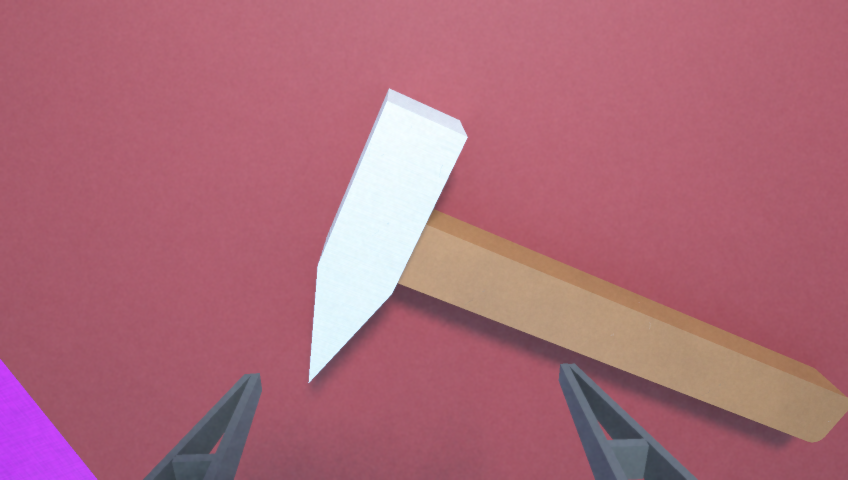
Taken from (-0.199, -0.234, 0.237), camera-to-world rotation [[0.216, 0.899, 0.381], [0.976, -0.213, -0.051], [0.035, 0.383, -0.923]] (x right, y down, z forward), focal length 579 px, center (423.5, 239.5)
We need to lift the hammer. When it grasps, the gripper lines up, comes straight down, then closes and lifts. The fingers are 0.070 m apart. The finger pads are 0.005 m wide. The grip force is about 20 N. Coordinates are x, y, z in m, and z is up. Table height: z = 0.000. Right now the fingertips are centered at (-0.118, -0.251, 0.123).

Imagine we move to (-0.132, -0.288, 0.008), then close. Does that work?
No

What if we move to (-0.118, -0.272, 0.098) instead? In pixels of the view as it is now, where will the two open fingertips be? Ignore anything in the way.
(208, 340) and (461, 333)

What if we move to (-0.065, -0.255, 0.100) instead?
(323, 478) and (549, 470)

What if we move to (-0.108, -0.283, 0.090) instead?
(195, 364) and (432, 356)

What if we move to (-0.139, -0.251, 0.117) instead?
(237, 290) and (540, 282)

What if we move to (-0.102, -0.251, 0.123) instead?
(282, 436) and (567, 426)

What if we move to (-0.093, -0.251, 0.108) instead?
(304, 422) and (556, 413)
